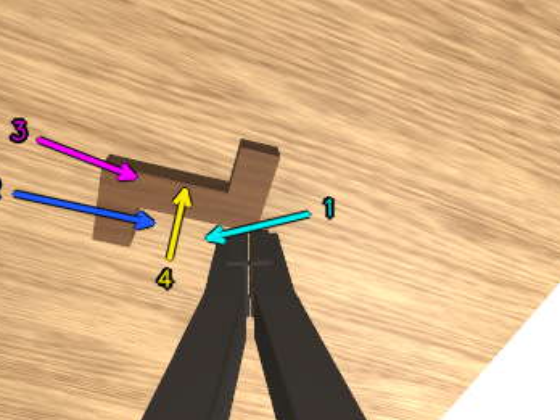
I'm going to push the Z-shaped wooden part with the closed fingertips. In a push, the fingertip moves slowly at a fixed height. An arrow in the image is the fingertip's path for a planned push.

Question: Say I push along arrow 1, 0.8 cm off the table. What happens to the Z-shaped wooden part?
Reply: It slides, and turns clockwise by about 20° (seen from above).
